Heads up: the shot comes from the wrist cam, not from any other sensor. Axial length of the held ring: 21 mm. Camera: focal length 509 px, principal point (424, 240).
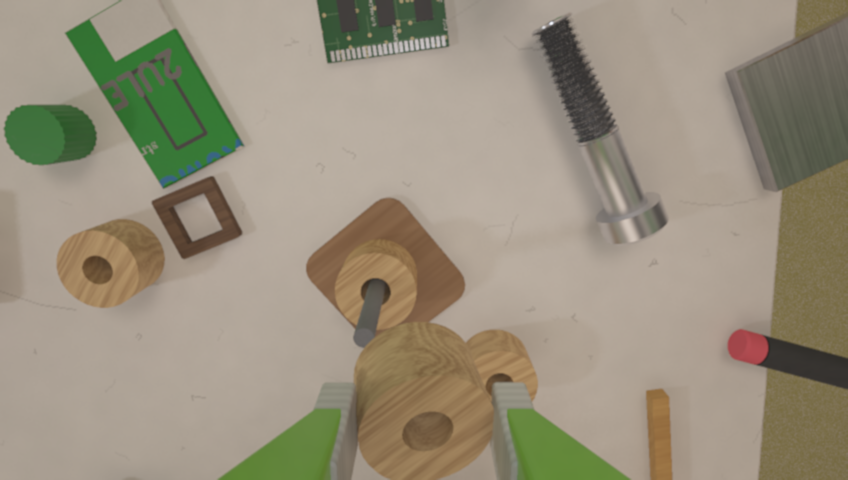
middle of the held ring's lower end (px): (413, 371)
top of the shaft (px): (363, 338)
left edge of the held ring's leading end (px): (353, 371)
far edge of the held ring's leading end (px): (403, 418)
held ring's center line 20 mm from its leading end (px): (427, 429)
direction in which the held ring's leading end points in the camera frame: [-0.17, -0.41, 0.90]
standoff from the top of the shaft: 23.9 mm
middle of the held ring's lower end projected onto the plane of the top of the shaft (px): (415, 332)
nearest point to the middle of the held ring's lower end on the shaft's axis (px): (353, 378)
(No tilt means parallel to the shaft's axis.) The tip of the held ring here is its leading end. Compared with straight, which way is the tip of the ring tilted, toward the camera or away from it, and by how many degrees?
Toward the camera, 8°
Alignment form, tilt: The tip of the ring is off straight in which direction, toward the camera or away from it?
The tip is off straight by 8° toward the camera.
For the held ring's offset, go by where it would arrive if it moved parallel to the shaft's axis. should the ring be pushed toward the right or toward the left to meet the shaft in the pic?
toward the left
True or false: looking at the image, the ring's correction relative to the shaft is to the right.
False
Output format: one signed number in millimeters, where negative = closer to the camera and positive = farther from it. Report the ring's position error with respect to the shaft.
-4.4
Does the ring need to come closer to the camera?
No.
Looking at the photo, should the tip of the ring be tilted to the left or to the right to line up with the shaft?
To the right.
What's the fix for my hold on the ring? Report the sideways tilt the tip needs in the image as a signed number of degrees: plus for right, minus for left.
11°
